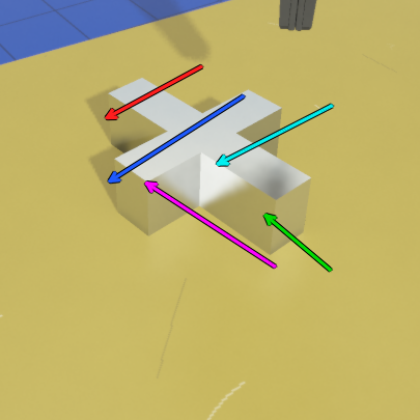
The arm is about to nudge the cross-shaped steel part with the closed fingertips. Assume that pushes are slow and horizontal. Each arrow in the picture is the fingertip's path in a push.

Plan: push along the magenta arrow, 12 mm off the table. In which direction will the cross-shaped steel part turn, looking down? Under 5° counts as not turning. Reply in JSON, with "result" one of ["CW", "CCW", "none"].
{"result": "CW"}
